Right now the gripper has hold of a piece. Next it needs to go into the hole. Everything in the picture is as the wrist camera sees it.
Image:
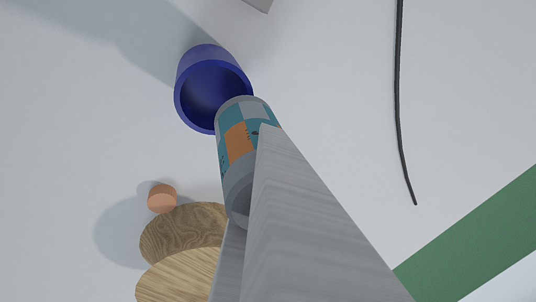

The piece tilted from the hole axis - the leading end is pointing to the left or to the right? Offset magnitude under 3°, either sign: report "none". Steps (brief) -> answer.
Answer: Leading end at [244, 121]
30 mm back along its center line: [254, 152]
If it were straight, that would be at [255, 149]
The difference has a component of 2.1 px to the left
At about 2.17 px/mm, that's 2.1 / 2.17 = 1.0 mm
Its back end leans asin(1.0 / 30) = 2° that way, so its leading end points to the right
Answer: none
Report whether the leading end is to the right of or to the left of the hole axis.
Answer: Right
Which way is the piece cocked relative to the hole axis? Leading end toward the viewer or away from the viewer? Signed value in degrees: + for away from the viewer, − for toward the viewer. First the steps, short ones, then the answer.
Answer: Leading end at [244, 121]
30 mm back along its center line: [254, 152]
If it were straight, that would be at [255, 149]
The difference has a component of 2.2 px away from the viewer
At about 1.8 px/mm, that's 2.2 / 1.8 = 1.2 mm
Its back end leans asin(1.2 / 30) = 2° that way, so its leading end points toward the viewer
Answer: -2
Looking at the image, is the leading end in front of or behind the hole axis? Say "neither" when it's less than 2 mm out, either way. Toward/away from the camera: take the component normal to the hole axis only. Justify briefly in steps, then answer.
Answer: Leading end at [244, 121], hole at [215, 100]
Gap along the axis ≈ 7.6 mm
Pushed straight in, it lands at [241, 116]
Its miss has a component of 23.1 px away from the viewer
Scale that way ≈ 1.67 px/mm
Offset = 23.1 / 1.67 = 13.8 mm
Answer: Behind
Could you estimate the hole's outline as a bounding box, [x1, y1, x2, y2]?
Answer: [179, 65, 248, 130]
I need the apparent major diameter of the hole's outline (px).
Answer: 69
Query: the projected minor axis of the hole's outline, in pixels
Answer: 64
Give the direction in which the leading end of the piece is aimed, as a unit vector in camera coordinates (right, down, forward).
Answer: [-0.24, -0.56, 0.79]
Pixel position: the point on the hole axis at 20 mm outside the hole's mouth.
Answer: [218, 115]
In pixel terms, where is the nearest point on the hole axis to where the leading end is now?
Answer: [216, 105]
